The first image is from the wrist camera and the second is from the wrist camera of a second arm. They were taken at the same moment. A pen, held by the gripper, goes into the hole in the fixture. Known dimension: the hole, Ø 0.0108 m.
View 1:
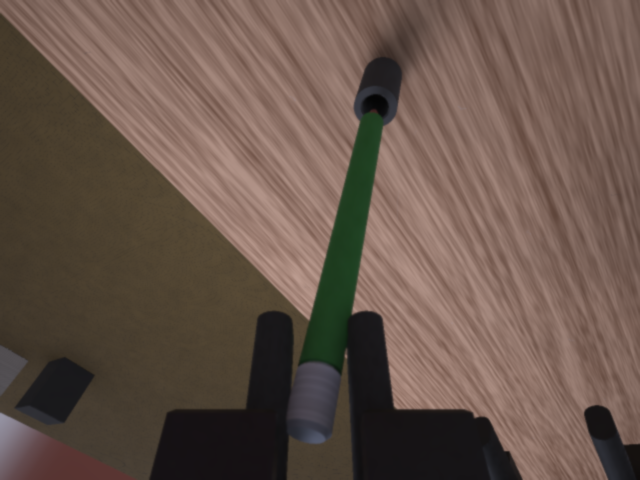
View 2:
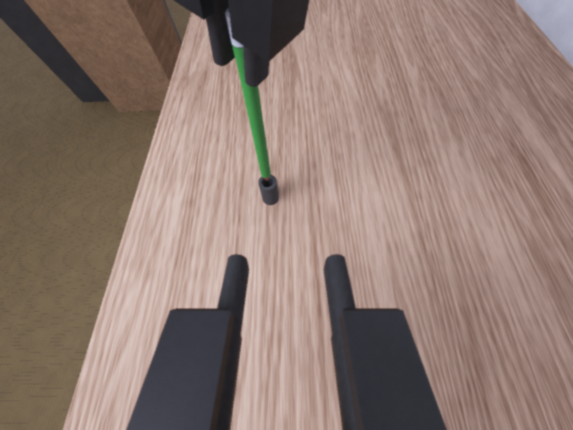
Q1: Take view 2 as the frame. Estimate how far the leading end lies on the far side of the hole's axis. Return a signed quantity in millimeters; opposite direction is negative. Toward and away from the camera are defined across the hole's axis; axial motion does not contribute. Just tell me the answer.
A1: 0.1
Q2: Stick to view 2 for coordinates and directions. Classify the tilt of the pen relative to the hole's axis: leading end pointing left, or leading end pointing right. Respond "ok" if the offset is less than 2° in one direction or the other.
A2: ok
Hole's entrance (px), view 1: x=375, y=107
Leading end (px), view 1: x=374, y=109
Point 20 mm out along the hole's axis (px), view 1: x=369, y=132
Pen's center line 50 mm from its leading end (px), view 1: x=359, y=181
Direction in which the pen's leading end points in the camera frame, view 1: [0.19, -0.68, 0.70]
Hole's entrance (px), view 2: x=267, y=181
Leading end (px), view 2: x=267, y=180
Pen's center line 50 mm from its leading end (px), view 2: x=260, y=143
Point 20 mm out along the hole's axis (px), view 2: x=264, y=169
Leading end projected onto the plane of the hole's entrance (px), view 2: x=267, y=181
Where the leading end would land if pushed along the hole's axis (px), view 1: x=375, y=107
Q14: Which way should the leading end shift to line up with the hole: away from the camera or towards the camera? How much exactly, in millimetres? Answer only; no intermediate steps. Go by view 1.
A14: 0.0 mm
